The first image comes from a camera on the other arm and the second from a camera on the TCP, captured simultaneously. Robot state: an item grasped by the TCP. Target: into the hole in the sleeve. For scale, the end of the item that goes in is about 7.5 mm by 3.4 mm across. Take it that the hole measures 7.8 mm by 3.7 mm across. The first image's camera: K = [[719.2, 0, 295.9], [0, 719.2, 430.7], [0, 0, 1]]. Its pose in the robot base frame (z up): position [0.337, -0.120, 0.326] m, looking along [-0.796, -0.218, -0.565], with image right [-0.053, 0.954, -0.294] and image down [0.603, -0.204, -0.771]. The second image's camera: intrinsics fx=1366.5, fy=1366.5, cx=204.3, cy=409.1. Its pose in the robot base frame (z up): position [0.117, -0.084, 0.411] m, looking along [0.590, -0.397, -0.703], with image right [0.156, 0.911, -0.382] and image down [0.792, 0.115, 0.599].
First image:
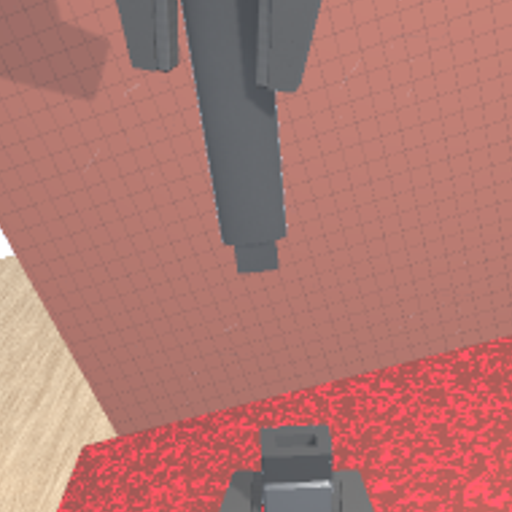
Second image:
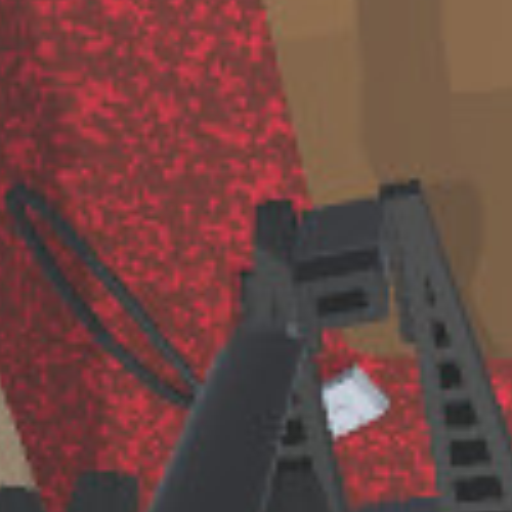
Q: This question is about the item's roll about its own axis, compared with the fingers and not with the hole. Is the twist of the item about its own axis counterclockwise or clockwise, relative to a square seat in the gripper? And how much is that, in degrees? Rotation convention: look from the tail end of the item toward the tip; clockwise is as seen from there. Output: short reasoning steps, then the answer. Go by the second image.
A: Across its tip, its midline runs from (240, 335) to (295, 327)
Square in the fingers, that would run from (239, 328) to (296, 334)
So it's rolled about 17° counterclockwise
Answer: Counterclockwise, 17 deg

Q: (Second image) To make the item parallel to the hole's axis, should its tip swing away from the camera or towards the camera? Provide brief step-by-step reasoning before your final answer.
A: Tip at (267, 331)
30 mm back along its center line: (221, 461)
If it were straight, that would be at (250, 480)
The difference has a component of 15.7 px towards the camera
At about 6.8 px/mm, that's 15.7 / 6.8 = 2.3 mm
Its tail end leans asin(2.3 / 30) = 4° that way, so its tip points away from the camera
Answer: Towards

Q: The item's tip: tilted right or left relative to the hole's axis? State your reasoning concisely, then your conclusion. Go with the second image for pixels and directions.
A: Tip at (267, 331)
30 mm back along its center line: (221, 461)
If it were straight, that would be at (250, 480)
The difference has a component of 29.1 px left
At about 8.9 px/mm, that's 29.1 / 8.9 = 3.3 mm
Its tail end leans asin(3.3 / 30) = 6° that way, so its tip points right
Answer: Right

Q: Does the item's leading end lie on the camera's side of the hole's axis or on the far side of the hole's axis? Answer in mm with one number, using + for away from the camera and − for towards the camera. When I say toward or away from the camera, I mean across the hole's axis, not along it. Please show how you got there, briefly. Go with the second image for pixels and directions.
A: The second image: tip at (267, 331), hole at (341, 302)
The first image: tip at (258, 269), hole at (295, 440)
Let g be the gap along the axis, d the offset away from the second image's camera, and s the offset to the right in the second image
s ≈ -9.9 mm
In the second image it looks 4.1 mm out along the axis: 0.54 g + 0.84 d + 0.04 s = 4.1
In the first image it looks 31.2 mm out along the axis: 0.79 g - 0.6 d - 0.14 s = 31.2
Solving: g = 28.1 mm, d = -12.7 mm
Answer: -12.7
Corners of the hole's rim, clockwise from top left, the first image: (274, 435), (315, 433), (317, 445), (275, 447)
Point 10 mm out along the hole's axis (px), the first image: (295, 396)
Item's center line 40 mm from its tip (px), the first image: (226, 16)
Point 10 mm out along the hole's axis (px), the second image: (339, 339)
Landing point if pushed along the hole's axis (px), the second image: (280, 223)
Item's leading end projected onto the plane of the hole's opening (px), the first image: (263, 396)

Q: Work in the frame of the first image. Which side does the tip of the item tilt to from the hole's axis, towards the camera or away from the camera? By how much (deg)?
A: Towards, 6 deg

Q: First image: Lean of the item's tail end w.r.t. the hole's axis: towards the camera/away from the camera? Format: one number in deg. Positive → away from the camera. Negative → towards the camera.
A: +6

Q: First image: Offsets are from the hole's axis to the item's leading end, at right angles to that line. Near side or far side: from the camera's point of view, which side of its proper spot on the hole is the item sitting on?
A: Far side

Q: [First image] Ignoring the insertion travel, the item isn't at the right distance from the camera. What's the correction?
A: Bring it closer to the camera.
